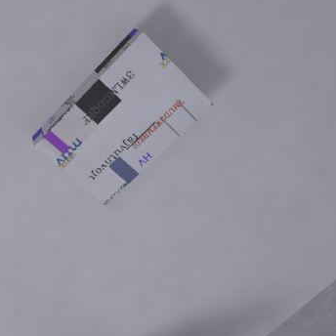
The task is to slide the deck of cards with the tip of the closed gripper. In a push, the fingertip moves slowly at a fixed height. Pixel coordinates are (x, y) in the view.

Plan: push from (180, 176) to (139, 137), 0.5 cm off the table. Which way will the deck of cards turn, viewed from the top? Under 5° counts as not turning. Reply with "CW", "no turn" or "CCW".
no turn
